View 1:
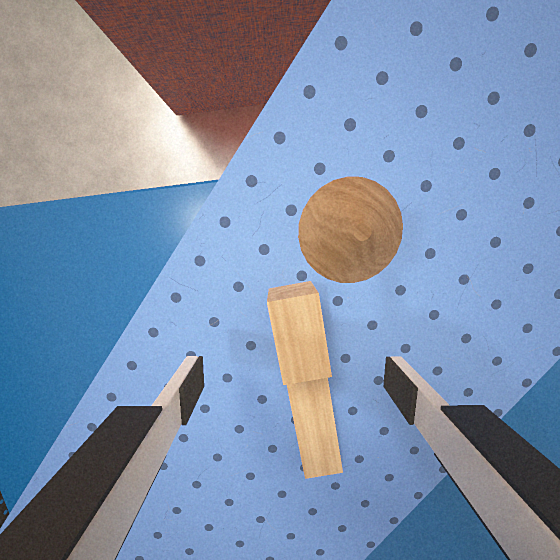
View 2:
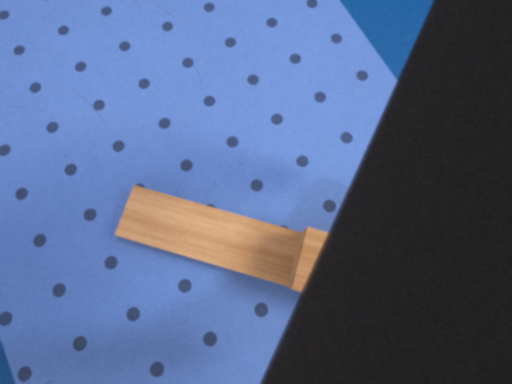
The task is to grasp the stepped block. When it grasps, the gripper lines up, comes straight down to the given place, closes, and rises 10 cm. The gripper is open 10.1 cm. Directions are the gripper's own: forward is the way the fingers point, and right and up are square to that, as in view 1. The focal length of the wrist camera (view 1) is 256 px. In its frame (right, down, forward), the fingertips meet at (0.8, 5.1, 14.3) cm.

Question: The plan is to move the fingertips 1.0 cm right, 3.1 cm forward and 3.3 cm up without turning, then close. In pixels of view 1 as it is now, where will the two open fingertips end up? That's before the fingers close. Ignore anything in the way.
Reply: (229, 299) and (383, 299)

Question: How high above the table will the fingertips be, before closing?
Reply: 2.0 cm

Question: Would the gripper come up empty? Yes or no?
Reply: No

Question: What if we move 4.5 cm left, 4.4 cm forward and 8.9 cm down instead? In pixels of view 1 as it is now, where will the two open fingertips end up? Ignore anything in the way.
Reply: (167, 444) and (295, 444)

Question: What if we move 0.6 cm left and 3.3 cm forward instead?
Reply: (208, 345) and (355, 345)
